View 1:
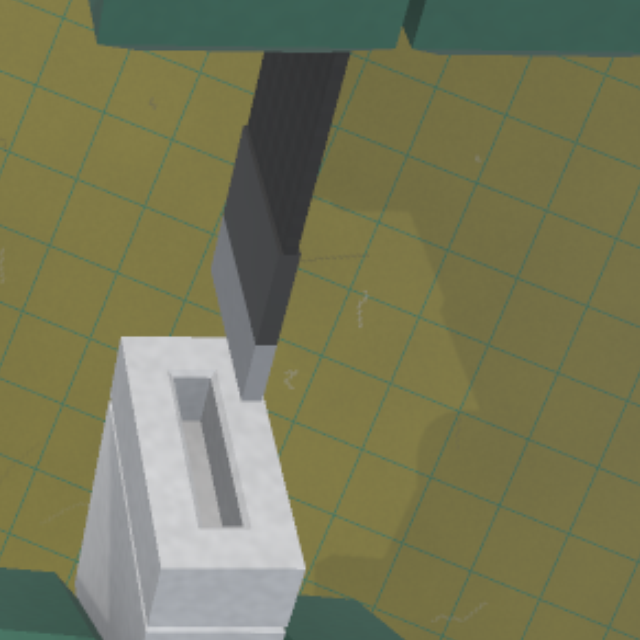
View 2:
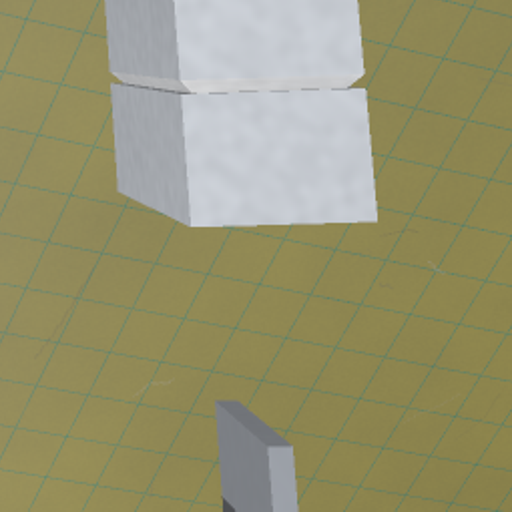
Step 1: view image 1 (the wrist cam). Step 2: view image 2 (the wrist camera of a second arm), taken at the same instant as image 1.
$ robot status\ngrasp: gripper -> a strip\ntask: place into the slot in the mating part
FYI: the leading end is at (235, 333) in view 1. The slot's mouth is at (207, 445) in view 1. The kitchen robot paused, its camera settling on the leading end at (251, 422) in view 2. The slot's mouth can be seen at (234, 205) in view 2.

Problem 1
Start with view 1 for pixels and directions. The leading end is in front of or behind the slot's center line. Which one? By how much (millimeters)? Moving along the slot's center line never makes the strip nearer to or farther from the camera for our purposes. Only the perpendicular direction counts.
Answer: 0.0 mm
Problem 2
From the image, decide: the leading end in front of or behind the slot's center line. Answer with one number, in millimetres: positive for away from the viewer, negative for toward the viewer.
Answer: 0.0
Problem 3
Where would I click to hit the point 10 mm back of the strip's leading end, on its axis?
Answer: (271, 187)
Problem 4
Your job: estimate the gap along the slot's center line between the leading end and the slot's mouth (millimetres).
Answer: 8.8
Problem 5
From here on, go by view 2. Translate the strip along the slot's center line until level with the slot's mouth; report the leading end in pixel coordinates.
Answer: (234, 205)
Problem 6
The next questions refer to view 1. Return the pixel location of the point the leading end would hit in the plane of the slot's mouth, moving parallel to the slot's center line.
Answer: (207, 445)
